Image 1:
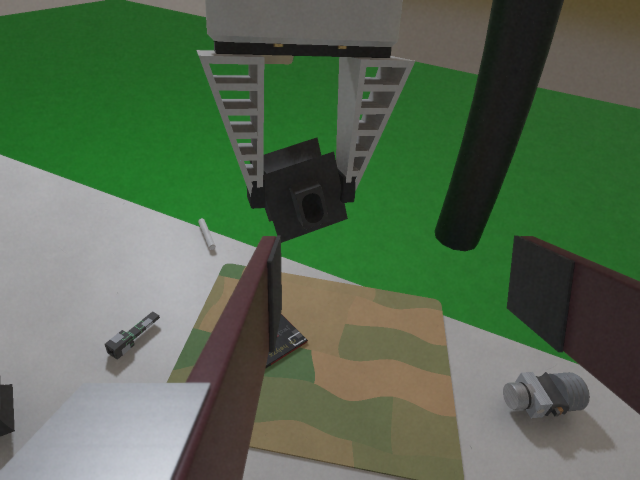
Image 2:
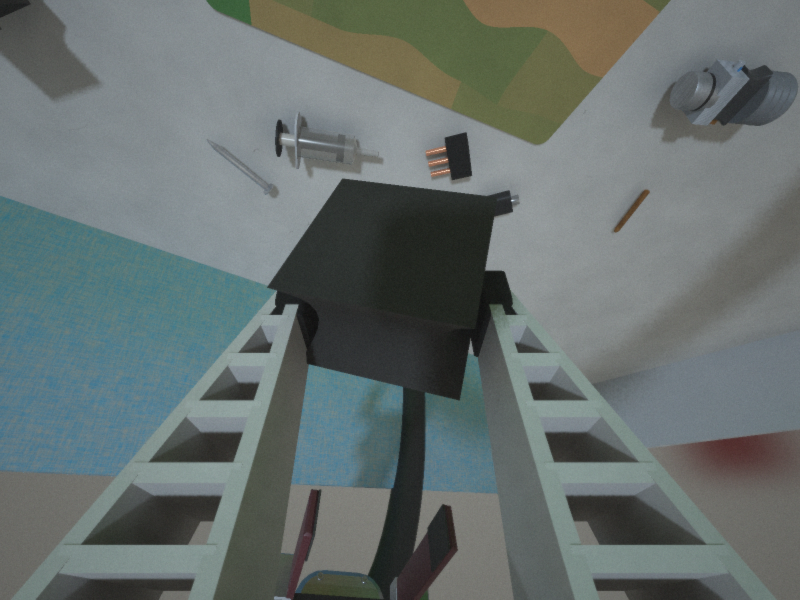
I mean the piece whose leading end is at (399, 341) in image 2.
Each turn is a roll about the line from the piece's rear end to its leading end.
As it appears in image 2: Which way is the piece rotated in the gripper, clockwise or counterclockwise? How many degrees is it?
16° clockwise
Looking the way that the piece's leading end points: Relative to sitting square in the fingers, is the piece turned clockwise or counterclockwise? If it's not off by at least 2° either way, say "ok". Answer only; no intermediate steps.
clockwise
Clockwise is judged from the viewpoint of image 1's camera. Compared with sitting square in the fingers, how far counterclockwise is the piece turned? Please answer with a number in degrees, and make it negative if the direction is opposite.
16
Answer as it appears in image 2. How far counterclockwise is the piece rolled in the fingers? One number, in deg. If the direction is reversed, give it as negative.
-16
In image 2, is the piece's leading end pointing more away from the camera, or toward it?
away
